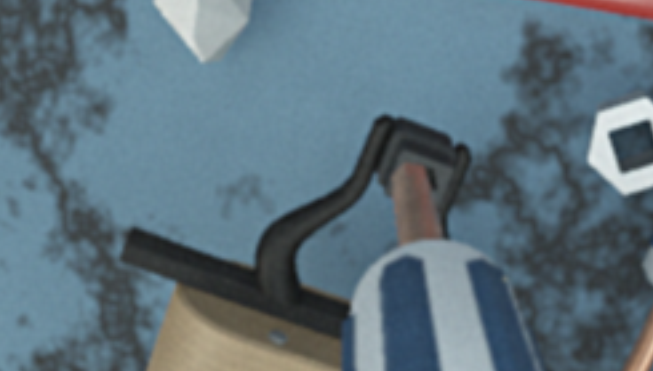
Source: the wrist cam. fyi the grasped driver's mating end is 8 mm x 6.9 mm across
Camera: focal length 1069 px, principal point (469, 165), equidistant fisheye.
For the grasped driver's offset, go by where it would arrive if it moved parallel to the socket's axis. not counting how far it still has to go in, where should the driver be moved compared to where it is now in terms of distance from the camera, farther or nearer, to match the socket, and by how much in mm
farther, 10 mm
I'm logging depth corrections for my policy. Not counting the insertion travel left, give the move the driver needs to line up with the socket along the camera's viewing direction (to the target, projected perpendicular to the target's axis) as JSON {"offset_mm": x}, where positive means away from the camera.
{"offset_mm": 10}
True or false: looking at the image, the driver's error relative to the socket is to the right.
False
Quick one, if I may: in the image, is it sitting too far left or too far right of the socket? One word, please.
left
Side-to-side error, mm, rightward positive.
-2 mm
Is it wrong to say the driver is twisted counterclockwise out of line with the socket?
No
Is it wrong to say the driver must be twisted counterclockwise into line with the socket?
Yes
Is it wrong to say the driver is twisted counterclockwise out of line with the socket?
No
